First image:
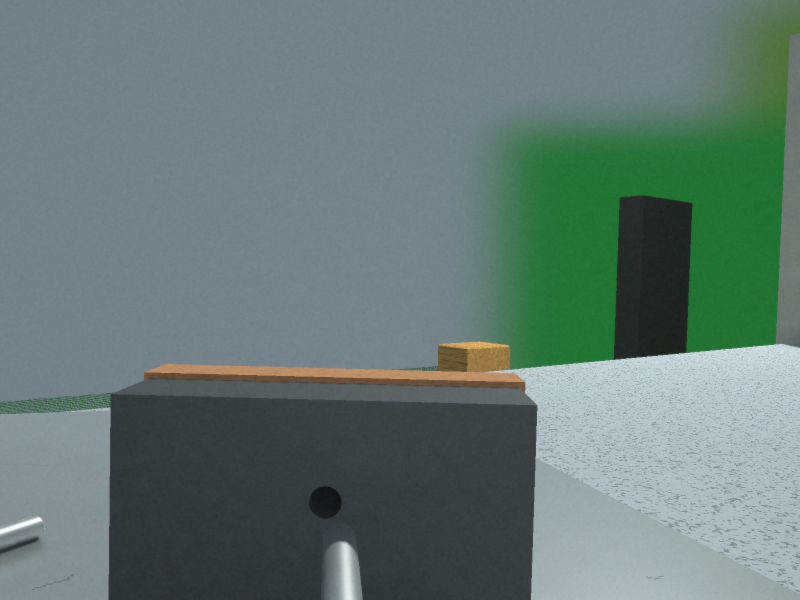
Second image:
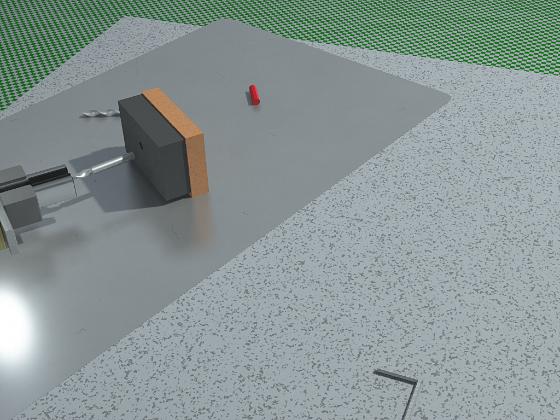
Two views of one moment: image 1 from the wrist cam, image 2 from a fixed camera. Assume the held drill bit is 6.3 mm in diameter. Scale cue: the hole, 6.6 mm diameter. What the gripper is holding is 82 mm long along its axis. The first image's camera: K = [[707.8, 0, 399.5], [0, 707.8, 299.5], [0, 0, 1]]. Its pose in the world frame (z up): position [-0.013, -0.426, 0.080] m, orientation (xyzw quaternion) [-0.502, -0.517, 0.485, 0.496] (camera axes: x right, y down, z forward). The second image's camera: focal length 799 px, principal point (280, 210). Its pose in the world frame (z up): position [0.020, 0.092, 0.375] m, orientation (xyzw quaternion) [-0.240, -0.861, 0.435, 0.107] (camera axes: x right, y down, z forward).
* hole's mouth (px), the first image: (325, 502)
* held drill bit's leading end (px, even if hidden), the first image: (339, 538)
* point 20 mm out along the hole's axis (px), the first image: (312, 539)
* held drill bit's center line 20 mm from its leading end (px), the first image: (341, 584)
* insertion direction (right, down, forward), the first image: [0.01, -0.04, 1.00]
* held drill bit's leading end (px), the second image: (134, 155)
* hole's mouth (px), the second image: (141, 145)
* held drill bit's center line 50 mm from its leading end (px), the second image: (76, 176)
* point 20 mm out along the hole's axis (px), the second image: (117, 152)
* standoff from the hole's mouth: 8.2 mm
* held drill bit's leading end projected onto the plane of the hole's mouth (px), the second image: (143, 152)
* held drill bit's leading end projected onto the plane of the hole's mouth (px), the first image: (343, 522)
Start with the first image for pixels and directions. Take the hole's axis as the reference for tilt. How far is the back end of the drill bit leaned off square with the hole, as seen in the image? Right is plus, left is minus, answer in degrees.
6°
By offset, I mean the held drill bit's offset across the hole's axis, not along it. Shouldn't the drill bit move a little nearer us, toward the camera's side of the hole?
Yes
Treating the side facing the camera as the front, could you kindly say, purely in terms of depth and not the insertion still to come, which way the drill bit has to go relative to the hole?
Toward the front
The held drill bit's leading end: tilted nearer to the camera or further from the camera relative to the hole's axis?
further
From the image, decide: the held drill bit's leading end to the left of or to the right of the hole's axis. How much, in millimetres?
right, 4.6 mm
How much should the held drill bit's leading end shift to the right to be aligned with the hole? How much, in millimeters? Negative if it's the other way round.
-4.6
